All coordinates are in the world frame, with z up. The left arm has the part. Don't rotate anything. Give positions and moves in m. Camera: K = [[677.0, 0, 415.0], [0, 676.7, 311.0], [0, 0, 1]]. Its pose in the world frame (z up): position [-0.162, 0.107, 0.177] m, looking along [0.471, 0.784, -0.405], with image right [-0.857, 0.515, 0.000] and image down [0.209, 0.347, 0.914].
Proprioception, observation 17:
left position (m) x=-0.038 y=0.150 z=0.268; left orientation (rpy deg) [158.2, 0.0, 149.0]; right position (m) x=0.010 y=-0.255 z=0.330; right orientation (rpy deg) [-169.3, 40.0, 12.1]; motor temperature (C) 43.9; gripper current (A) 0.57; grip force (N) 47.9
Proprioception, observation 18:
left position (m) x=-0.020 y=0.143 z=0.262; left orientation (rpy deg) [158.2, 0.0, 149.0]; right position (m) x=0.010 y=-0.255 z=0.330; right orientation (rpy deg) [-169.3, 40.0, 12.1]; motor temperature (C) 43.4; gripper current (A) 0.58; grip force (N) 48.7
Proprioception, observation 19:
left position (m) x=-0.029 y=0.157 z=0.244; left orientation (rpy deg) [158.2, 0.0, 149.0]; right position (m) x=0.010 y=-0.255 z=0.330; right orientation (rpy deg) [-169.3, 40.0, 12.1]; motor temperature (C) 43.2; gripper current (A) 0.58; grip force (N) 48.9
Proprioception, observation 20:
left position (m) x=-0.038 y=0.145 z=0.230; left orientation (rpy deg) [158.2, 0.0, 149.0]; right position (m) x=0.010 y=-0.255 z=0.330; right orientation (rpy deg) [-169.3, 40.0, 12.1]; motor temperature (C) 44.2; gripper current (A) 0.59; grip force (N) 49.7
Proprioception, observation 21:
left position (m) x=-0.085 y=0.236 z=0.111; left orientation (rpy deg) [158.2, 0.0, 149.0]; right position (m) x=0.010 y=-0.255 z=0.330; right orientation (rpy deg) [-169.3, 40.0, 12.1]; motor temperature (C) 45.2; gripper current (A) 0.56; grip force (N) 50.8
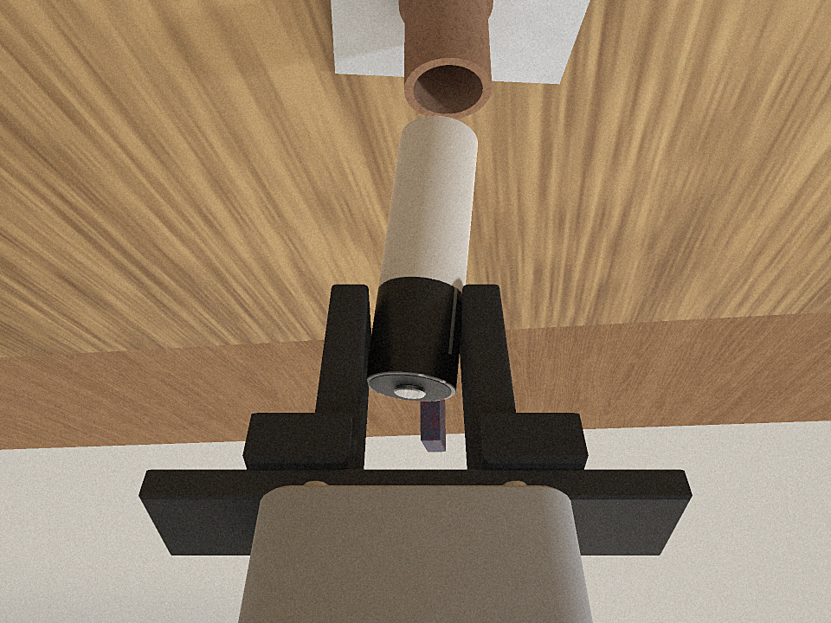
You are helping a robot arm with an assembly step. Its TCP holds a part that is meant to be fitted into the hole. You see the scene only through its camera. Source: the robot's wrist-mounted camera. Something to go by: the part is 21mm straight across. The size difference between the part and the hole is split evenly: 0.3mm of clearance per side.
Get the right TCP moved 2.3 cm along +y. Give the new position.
x=0.010 y=-0.232 z=0.330

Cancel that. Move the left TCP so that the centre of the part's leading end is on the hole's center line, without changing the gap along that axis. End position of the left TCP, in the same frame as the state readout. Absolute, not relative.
x=-0.080 y=0.252 z=0.111

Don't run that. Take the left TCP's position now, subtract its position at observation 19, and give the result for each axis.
x=-0.056 y=0.079 z=-0.133

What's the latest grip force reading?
50.8 N
